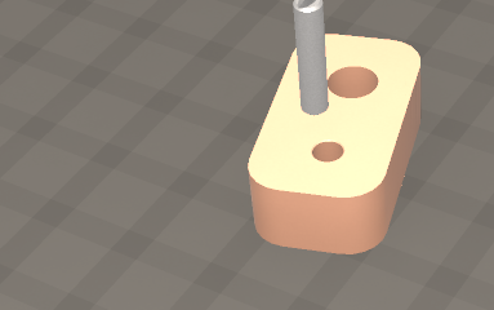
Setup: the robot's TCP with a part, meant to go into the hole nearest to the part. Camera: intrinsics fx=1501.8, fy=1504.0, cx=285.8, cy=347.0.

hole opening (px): (327, 150)
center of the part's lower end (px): (314, 107)
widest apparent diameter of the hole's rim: 31 px
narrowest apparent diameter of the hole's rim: 21 px
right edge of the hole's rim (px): (343, 149)
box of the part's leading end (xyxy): [303, 100, 326, 115]
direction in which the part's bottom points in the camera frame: [0.07, 0.65, 0.75]
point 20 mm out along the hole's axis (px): (324, 91)
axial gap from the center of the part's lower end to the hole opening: 15.2 mm
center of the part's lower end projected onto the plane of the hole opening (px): (318, 152)
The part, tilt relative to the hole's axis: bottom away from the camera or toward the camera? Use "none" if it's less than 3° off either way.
none
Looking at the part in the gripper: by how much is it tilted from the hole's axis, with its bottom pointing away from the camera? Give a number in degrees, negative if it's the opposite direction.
1.1
